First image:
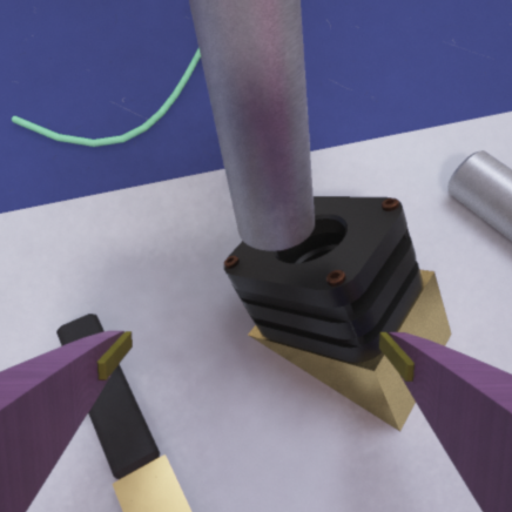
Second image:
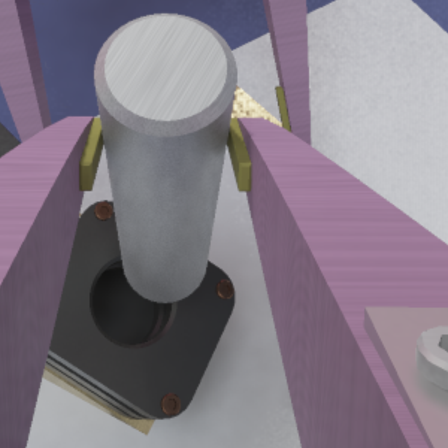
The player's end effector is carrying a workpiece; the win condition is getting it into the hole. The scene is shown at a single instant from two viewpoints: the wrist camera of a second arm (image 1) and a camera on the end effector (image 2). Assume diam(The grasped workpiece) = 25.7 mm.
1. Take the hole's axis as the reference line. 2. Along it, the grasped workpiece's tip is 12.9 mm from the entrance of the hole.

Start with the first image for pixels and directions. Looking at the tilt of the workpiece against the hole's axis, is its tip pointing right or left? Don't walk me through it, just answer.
Left

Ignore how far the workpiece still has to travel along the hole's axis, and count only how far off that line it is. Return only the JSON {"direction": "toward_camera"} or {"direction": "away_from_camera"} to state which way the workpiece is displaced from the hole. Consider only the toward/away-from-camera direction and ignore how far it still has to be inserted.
{"direction": "toward_camera"}

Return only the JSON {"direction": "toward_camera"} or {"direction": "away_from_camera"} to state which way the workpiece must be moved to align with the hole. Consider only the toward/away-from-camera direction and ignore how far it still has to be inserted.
{"direction": "away_from_camera"}

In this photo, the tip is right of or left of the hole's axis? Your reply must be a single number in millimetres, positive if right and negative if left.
-9

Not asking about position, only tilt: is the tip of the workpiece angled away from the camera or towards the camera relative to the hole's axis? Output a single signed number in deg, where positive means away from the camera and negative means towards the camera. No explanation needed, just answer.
11.1

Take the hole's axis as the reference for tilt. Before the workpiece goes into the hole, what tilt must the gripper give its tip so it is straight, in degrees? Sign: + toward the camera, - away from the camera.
+11.1°

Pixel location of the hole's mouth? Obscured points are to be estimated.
(309, 237)

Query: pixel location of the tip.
(276, 228)

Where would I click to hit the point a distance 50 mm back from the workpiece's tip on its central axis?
(256, 82)

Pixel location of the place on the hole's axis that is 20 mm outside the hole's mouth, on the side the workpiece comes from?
(289, 191)

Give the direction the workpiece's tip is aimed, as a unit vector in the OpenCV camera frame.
[0.14, 0.69, 0.71]

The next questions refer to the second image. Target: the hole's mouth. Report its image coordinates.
(133, 300)

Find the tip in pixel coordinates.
(164, 261)

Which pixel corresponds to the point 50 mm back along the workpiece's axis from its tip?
(165, 201)

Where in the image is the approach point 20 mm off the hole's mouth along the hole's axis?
(150, 290)

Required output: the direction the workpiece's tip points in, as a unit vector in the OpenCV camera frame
[0.00, 0.55, 0.83]

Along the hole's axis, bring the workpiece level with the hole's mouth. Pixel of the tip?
(153, 269)

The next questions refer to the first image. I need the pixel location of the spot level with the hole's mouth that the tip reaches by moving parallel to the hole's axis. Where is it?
(290, 258)

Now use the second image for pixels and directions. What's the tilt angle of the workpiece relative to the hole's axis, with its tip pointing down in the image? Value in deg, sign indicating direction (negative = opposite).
6.0

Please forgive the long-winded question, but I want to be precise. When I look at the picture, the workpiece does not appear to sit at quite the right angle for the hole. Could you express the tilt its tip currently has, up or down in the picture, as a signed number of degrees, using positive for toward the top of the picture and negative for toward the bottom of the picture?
-6.0°

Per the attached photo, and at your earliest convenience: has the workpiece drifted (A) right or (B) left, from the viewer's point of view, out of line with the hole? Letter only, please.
A

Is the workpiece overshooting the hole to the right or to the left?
right

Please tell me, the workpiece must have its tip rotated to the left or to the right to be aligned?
To the left.
